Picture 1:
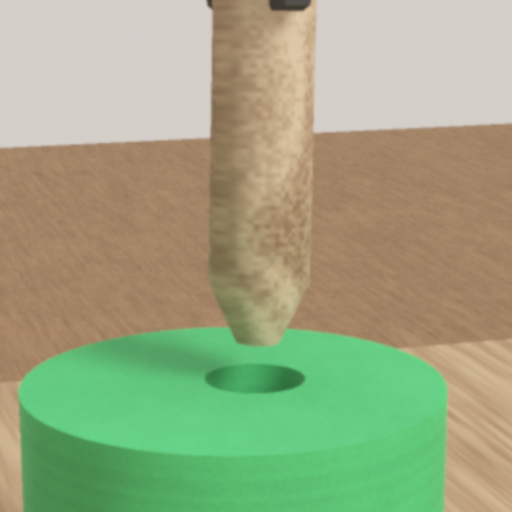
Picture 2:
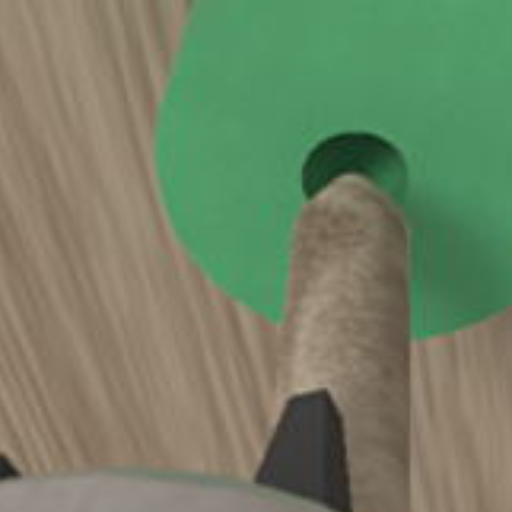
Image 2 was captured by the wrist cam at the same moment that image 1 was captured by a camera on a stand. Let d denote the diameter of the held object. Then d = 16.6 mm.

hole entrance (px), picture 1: [255, 378]
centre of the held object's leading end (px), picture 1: [257, 342]
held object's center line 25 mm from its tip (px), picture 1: [260, 190]
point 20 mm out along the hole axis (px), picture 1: [254, 261]
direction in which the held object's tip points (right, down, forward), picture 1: [-0.02, 0.99, 0.17]
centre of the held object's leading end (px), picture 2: [353, 193]
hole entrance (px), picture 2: [355, 178]
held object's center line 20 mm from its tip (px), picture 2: [348, 279]
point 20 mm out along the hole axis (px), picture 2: [355, 250]
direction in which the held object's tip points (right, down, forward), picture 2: [0.00, -0.70, 0.72]
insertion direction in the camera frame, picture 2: [-0.04, -0.63, 0.77]
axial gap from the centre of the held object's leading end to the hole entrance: 0.66 cm
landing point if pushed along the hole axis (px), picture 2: [353, 171]
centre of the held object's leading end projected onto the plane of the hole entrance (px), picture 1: [257, 380]
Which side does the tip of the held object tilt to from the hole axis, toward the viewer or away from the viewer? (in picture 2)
toward
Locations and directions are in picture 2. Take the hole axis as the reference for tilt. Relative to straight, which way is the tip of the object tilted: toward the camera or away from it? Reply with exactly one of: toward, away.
toward
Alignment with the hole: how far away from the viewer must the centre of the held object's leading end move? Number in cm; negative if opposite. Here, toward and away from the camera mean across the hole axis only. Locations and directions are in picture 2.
0.14
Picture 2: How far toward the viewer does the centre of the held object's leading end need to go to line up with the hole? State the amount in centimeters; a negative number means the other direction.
-0.14
